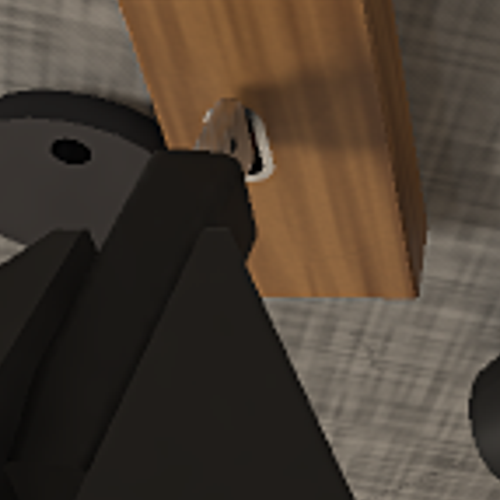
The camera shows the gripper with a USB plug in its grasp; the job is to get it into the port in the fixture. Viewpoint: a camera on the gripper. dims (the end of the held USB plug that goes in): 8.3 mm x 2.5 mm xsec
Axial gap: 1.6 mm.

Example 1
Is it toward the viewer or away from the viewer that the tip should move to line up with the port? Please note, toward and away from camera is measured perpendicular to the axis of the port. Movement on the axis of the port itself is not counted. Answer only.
Away

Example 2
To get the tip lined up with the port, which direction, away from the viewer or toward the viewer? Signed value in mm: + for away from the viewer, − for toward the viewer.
3.9

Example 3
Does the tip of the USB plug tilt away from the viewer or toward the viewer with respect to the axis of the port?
Away

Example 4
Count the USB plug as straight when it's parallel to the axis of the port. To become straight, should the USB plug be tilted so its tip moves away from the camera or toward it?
It should be tilted so its tip moves toward the camera.

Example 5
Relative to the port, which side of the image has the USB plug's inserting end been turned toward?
Right

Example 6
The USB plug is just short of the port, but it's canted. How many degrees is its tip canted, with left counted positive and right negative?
-7.3°

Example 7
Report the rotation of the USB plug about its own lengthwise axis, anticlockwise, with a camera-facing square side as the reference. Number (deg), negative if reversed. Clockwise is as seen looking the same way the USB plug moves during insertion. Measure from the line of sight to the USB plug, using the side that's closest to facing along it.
26.4
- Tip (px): (236, 129)
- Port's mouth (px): (240, 143)
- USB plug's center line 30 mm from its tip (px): (79, 462)
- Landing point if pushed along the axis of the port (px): (240, 115)
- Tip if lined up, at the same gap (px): (236, 157)
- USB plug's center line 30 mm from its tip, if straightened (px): (132, 483)
